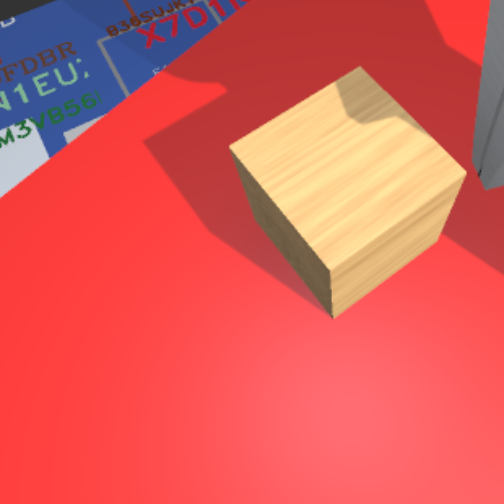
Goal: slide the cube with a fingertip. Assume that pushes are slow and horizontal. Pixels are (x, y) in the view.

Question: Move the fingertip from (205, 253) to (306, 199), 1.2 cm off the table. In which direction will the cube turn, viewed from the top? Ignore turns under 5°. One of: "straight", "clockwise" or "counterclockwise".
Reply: clockwise
